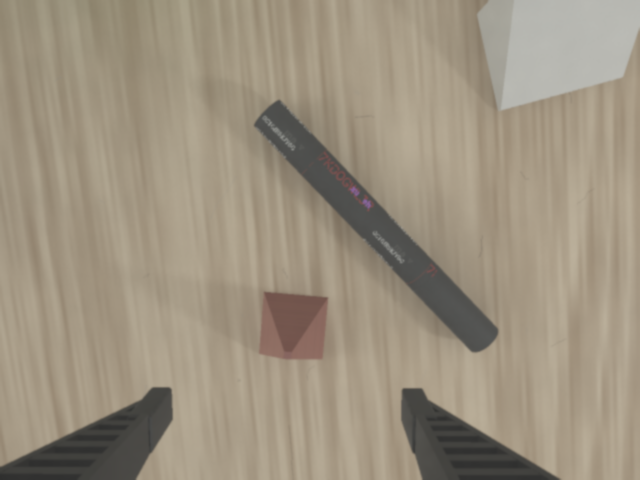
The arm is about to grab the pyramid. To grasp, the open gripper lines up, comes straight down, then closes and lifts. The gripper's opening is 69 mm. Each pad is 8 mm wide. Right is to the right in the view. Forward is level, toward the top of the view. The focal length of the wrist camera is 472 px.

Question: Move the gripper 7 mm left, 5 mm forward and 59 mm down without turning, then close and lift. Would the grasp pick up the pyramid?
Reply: Yes.
